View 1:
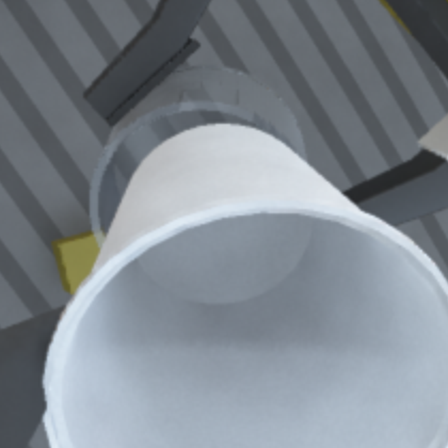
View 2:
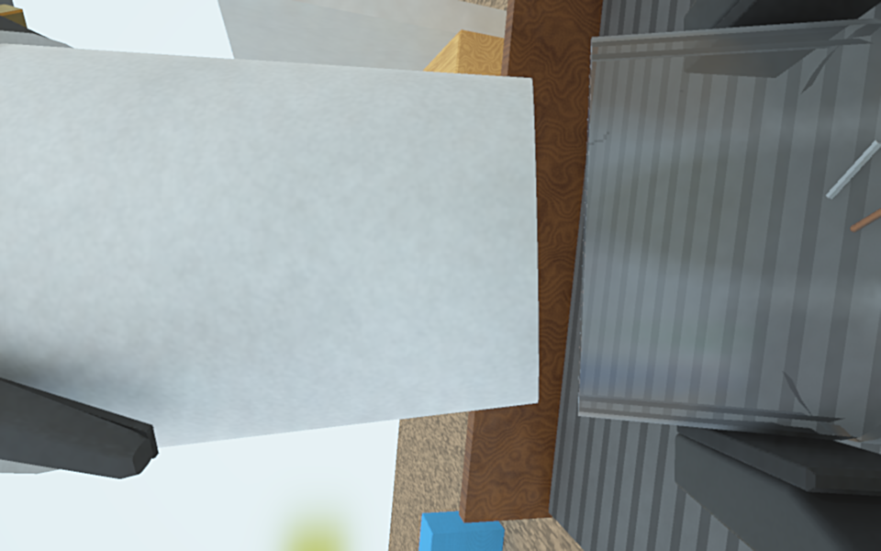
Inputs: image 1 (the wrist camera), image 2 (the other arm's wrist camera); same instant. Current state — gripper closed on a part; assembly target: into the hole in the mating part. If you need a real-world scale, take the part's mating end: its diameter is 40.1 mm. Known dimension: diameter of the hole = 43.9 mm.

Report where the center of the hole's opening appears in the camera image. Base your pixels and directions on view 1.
[201, 210]
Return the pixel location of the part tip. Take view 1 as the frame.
[220, 218]
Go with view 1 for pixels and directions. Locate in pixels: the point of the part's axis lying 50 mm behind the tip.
[249, 342]
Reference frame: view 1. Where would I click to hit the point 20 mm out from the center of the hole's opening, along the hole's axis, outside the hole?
[197, 250]
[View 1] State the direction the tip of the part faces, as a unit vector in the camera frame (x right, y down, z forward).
[-0.12, -0.44, 0.89]
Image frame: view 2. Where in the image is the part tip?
[533, 242]
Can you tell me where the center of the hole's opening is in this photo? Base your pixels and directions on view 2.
[584, 231]
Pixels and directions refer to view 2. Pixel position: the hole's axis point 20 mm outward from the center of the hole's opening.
[438, 229]
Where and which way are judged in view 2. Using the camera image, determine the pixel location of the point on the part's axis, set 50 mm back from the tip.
[178, 252]
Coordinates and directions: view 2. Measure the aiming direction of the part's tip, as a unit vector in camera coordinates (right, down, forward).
[0.99, -0.02, -0.15]
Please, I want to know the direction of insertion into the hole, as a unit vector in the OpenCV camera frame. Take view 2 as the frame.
[0.97, 0.03, -0.24]
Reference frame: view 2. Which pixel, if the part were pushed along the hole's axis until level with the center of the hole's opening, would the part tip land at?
[584, 243]
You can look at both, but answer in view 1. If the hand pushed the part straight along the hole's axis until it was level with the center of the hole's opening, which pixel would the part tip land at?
[221, 206]
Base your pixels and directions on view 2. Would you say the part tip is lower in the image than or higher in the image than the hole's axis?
Lower
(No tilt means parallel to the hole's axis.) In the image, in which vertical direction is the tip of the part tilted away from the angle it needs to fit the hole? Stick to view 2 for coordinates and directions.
Up
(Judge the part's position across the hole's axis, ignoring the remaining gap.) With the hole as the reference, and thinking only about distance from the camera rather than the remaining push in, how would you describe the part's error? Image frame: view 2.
Closer to the camera than the target
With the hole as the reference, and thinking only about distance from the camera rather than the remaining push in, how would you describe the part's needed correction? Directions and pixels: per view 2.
Further from the camera
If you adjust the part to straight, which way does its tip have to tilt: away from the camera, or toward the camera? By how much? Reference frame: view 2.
Toward the camera, 6 degrees
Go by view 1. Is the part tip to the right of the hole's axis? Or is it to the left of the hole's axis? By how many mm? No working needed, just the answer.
Right, 4.1 mm
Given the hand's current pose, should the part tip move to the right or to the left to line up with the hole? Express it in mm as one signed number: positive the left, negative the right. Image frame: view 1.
4.1
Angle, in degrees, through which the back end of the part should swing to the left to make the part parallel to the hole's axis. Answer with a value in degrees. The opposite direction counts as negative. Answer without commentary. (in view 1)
6
